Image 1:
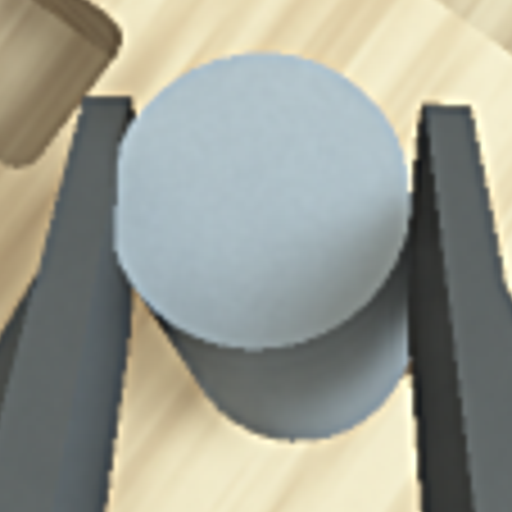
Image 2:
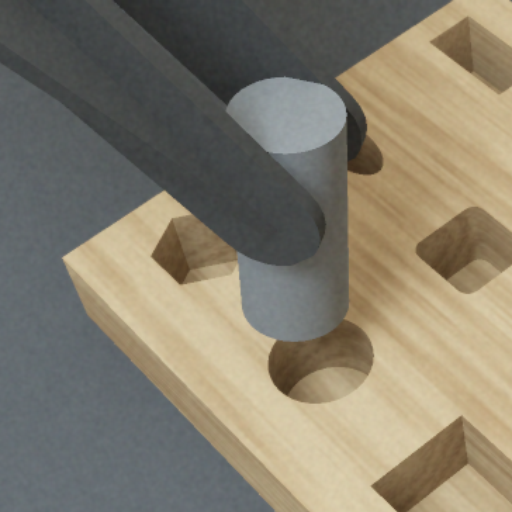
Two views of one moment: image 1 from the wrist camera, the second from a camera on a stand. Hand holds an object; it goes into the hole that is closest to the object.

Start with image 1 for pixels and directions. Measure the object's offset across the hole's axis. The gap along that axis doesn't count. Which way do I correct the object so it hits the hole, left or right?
right
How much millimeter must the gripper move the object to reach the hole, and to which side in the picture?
4.5 mm to the right
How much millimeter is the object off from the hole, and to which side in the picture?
4.5 mm to the left
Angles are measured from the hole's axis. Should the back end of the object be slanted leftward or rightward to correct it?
It should be slanted rightward.
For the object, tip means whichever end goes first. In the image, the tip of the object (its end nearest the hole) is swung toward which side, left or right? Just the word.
right
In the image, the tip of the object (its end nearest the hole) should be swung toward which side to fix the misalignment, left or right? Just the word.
left
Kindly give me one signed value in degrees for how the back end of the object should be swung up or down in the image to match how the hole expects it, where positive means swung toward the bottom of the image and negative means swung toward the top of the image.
+5°
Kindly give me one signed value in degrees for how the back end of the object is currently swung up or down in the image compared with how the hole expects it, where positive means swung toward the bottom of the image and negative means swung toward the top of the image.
-5°
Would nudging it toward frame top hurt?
No
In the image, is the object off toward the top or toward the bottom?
Bottom
